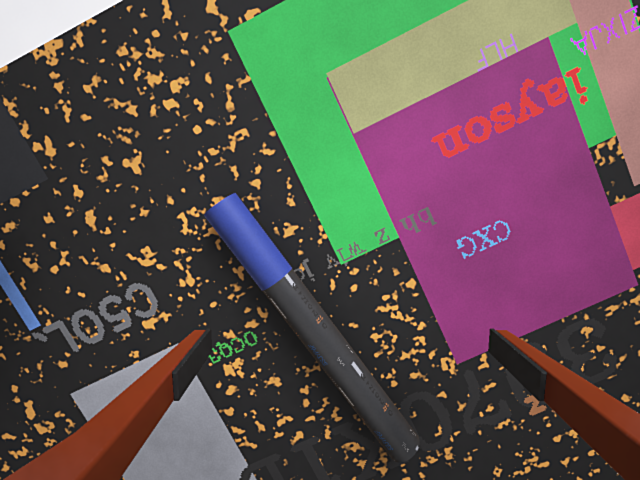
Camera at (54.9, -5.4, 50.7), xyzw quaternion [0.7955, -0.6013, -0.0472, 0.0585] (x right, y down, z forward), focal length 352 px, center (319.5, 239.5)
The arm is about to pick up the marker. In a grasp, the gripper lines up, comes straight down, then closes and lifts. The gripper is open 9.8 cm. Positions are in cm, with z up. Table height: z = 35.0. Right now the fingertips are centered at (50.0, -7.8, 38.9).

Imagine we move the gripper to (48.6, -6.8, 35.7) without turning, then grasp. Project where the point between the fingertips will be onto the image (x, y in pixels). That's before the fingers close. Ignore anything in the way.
(313, 330)

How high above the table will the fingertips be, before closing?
0.7 cm

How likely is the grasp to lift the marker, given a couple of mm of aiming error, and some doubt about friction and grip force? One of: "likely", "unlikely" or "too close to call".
too close to call
